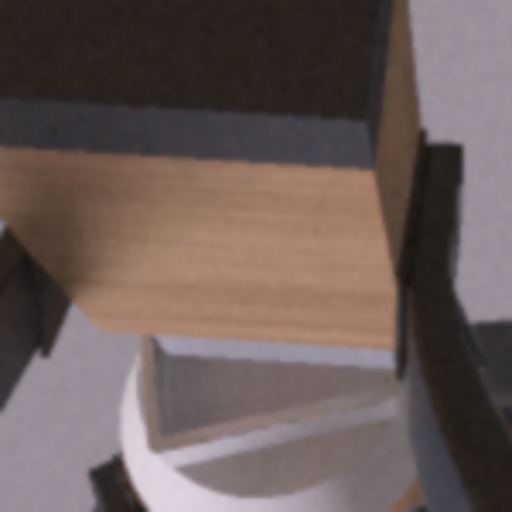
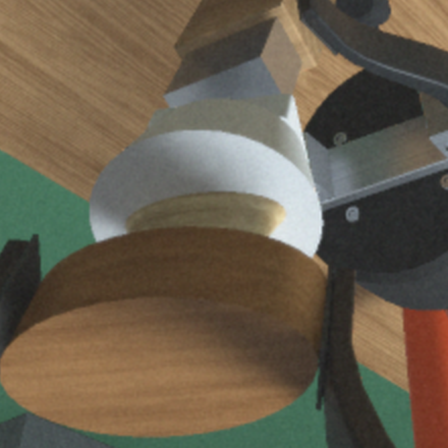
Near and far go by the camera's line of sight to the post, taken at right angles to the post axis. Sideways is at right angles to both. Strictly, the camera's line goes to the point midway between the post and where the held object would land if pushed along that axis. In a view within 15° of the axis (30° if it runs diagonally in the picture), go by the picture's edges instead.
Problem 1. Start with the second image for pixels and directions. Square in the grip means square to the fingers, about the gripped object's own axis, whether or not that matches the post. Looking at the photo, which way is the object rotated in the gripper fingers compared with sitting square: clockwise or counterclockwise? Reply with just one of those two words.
counterclockwise
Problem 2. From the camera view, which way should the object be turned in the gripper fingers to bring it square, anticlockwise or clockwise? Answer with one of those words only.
clockwise
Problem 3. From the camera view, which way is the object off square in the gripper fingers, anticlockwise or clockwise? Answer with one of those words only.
anticlockwise
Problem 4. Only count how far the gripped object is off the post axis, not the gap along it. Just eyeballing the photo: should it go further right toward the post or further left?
It should go further left.
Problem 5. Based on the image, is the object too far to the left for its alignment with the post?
No
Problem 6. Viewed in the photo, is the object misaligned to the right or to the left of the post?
Right
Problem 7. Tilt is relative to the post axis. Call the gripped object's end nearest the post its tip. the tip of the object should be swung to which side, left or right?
right
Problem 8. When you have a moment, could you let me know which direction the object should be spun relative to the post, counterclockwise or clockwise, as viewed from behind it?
Counterclockwise
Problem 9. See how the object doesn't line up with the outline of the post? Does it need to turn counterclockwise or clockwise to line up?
counterclockwise
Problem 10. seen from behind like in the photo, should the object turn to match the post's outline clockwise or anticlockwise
anticlockwise
